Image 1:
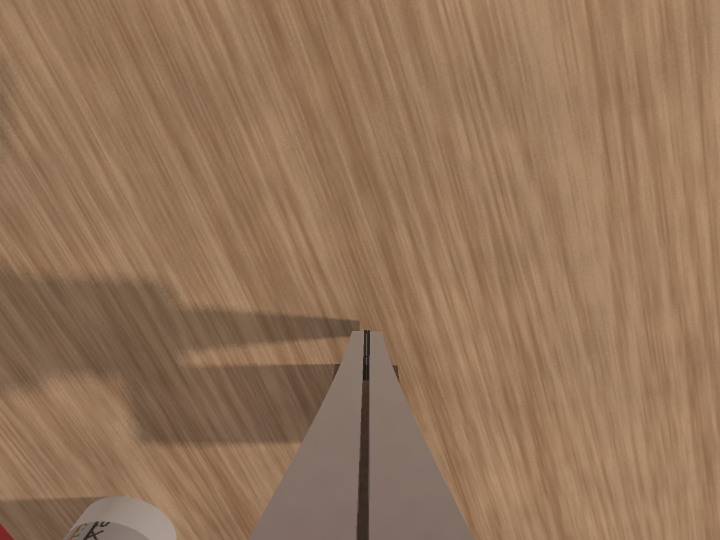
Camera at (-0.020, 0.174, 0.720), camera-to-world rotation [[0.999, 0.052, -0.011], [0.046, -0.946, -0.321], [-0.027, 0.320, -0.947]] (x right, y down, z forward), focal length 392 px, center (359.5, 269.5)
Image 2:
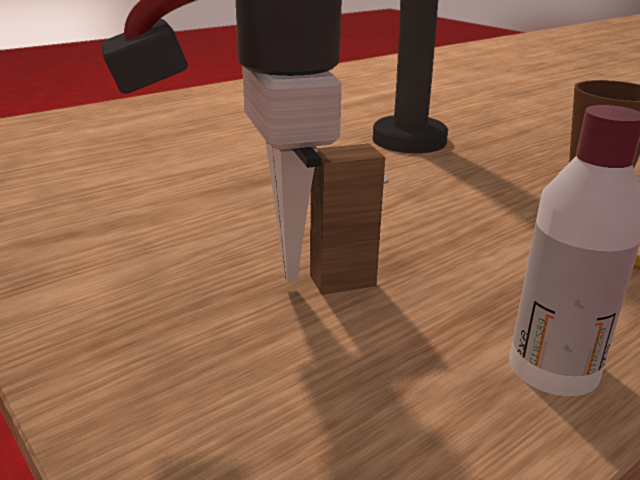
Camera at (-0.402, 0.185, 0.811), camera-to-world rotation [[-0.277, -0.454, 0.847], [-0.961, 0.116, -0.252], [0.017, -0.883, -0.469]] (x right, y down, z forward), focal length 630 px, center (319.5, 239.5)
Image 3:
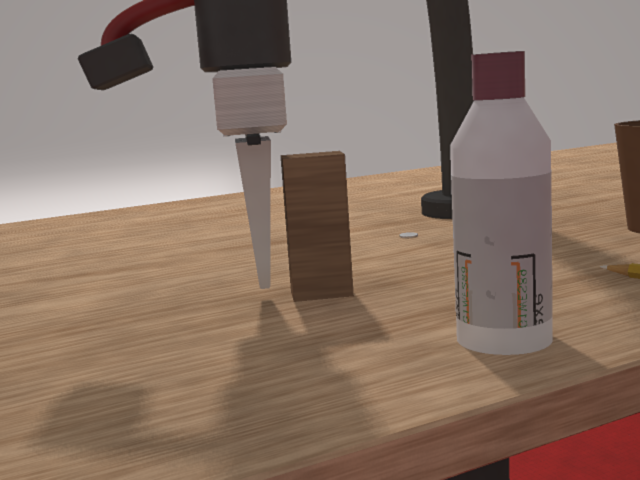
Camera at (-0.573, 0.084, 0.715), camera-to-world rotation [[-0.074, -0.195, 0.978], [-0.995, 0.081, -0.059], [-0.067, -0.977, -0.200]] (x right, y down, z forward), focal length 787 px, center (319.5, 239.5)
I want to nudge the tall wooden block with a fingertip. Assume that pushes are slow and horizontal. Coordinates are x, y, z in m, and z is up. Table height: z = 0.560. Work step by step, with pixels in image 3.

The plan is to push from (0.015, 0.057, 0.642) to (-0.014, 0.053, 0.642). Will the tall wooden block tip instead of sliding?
Center of mass: (316, 225)
Path: (304, 179) to (312, 183)
The push is 0.082 m up, and the edge of the base is 0.015 m past the center of mass.
Tipping takes table friction over about 0.2, and most tables have more.
Answer: Yes.
